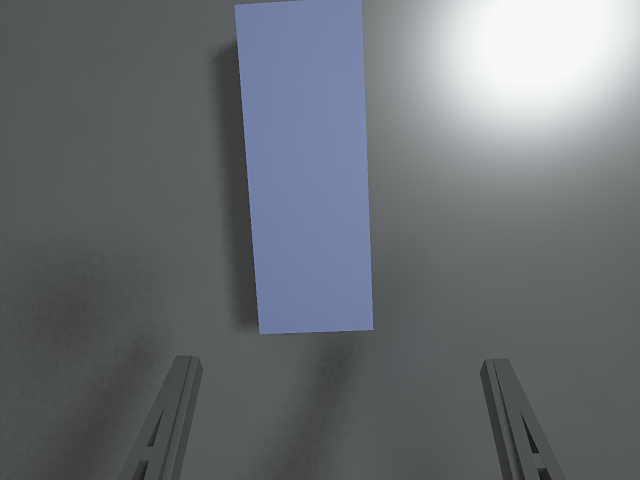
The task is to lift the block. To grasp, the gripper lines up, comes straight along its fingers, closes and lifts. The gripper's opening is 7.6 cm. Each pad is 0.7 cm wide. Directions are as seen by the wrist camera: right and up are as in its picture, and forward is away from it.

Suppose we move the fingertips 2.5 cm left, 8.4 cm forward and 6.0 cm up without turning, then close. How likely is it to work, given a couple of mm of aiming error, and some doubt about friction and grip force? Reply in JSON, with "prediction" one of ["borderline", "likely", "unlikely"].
{"prediction": "borderline"}

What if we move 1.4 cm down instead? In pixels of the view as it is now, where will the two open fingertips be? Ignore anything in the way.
(201, 414) and (481, 419)

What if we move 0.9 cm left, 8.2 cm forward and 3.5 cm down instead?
(225, 396) and (399, 399)
